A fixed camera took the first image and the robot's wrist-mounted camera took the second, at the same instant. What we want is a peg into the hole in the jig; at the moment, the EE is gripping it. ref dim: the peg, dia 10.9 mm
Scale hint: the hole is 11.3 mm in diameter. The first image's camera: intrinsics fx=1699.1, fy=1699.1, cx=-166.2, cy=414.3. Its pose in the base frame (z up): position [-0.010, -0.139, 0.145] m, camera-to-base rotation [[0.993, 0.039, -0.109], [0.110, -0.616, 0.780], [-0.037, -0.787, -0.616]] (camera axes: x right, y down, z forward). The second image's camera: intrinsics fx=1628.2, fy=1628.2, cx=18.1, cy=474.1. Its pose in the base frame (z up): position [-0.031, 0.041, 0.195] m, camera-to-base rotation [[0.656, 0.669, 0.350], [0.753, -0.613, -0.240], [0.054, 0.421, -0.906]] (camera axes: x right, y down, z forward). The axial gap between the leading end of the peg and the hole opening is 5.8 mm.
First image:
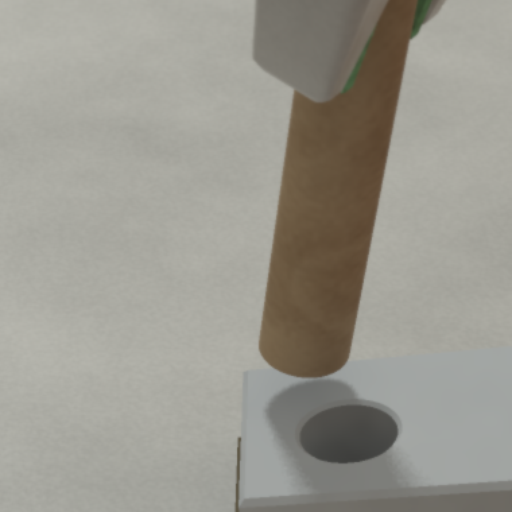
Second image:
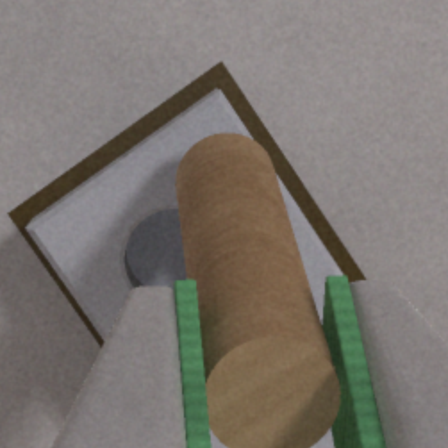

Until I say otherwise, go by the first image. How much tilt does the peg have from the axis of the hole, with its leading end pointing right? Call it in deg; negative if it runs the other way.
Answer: -12
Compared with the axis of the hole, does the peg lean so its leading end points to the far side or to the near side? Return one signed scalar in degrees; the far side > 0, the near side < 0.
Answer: 7
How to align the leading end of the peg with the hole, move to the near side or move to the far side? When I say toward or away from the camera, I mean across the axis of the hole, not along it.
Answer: near side
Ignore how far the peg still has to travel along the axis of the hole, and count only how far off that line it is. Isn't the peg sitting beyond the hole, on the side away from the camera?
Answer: Yes
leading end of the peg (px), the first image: (303, 347)
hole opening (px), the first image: (347, 430)
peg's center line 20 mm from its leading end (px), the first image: (325, 218)
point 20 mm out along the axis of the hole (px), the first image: (331, 291)
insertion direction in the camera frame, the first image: [0.26, 0.79, 0.56]
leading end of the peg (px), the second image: (225, 181)
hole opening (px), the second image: (173, 259)
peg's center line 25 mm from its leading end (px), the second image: (242, 263)
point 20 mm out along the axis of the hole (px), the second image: (176, 281)
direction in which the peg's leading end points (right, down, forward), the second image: [0.04, -0.47, 0.88]
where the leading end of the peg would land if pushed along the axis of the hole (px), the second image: (222, 177)
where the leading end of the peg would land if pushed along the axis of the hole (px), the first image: (308, 385)
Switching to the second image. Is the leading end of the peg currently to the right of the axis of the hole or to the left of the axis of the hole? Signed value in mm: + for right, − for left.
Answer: 5.3
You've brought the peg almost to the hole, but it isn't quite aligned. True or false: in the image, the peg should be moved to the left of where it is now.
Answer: True
